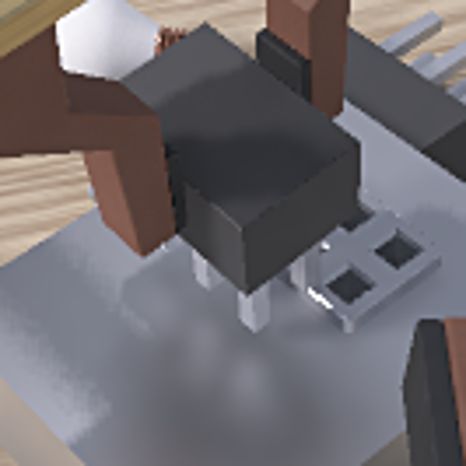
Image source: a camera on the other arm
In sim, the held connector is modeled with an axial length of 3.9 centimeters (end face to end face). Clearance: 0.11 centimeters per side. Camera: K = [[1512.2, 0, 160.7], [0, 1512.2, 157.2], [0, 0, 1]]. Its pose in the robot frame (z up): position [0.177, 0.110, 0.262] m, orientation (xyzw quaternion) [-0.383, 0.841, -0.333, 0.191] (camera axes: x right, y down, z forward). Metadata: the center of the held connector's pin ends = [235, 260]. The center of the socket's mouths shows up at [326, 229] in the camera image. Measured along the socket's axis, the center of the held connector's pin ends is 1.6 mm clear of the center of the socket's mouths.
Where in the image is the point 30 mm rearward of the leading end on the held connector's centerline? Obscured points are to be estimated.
[225, 154]
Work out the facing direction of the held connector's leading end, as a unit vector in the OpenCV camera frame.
[0.09, 0.63, 0.77]
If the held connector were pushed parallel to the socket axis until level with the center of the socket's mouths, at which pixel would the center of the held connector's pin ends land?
[235, 266]
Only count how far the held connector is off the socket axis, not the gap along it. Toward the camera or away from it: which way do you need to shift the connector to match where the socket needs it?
Away
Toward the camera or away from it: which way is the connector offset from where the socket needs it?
Toward
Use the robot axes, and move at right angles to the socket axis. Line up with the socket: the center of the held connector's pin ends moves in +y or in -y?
-y
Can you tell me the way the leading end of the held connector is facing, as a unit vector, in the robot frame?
[0.06, -0.08, -0.99]
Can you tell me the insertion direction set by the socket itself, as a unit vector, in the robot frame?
[0.00, 0.00, -1.00]
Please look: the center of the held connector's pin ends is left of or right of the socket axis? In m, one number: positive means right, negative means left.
-0.0165
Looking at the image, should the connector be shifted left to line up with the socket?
No
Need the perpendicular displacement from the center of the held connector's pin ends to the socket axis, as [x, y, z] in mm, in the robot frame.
[-4.7, -18.1, 0.0]
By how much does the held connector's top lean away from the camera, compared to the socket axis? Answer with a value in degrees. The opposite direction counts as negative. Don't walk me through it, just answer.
-6
